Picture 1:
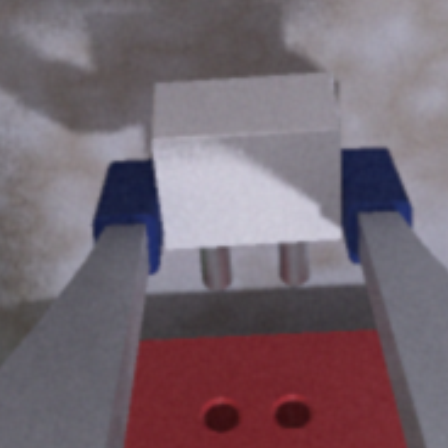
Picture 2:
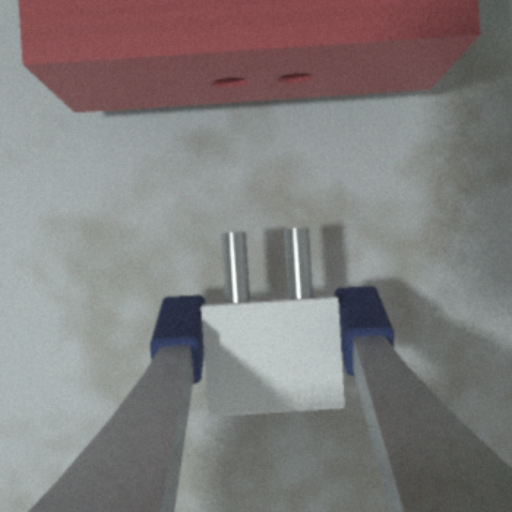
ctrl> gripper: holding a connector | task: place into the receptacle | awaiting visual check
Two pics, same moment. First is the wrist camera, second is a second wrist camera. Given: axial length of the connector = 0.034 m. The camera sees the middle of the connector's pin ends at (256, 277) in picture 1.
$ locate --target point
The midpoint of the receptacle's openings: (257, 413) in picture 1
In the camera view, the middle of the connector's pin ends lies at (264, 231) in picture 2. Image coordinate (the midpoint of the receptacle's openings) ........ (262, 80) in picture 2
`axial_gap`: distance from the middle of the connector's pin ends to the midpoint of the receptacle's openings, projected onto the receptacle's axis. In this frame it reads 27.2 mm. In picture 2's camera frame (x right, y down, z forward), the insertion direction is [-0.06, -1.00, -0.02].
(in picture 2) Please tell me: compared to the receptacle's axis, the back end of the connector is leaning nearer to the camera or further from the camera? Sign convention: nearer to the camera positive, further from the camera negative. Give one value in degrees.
0

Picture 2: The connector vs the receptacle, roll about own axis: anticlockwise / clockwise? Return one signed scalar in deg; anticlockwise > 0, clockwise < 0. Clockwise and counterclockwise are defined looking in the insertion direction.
1

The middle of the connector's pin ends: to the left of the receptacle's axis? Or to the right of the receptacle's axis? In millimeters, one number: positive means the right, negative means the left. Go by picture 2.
-1.4

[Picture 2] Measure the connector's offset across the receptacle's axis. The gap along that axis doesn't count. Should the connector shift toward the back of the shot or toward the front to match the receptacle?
Toward the front

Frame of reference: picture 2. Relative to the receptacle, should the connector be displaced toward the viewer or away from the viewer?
Toward the viewer
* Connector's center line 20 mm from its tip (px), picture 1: (249, 180)
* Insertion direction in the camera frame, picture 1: [0.06, 0.77, 0.64]
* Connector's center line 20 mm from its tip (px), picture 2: (271, 335)
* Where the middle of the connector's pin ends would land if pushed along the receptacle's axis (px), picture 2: (255, 87)
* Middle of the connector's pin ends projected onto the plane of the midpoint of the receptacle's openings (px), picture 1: (263, 388)
